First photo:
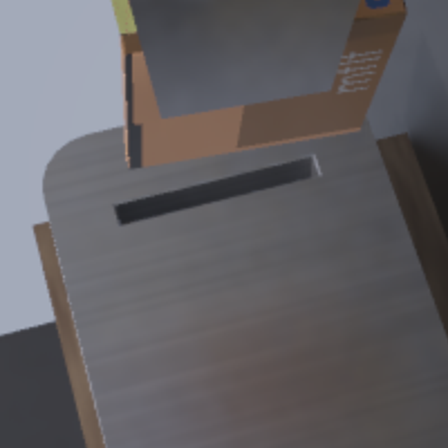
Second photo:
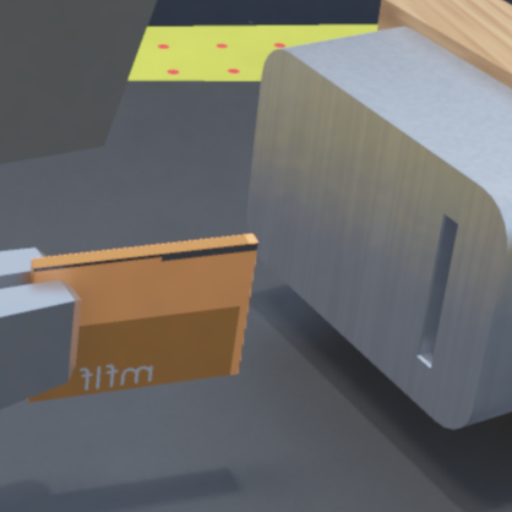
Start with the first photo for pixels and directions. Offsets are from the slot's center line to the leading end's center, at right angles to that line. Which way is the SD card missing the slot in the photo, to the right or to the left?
It's missing it to the right.

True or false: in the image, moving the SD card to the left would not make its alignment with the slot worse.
True

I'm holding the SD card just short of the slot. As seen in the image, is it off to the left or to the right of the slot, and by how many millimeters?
To the right, 3 mm

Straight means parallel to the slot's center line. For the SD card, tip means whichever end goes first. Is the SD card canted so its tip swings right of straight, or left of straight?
Left

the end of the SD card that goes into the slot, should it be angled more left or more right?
right

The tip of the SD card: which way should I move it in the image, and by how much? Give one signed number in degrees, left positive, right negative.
-3°

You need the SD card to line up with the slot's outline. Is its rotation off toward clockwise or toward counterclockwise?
It's off toward clockwise.

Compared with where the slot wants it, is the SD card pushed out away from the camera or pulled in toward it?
Pulled in

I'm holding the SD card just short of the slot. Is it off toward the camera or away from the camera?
It's off toward the camera.

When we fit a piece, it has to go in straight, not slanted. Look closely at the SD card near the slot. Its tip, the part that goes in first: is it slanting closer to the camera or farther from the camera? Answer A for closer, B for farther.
B

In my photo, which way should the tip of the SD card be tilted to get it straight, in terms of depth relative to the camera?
Toward the camera

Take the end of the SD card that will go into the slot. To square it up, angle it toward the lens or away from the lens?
Toward the lens
